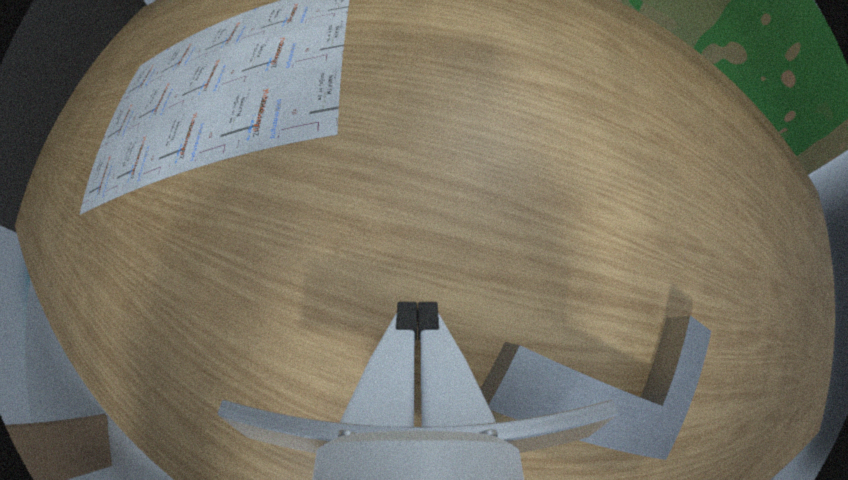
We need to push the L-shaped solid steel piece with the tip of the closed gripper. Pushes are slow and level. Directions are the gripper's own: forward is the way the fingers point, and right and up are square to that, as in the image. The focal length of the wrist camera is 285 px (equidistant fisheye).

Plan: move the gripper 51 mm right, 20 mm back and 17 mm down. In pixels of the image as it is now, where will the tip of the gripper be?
(536, 362)

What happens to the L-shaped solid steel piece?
It slides along with almost no turn.
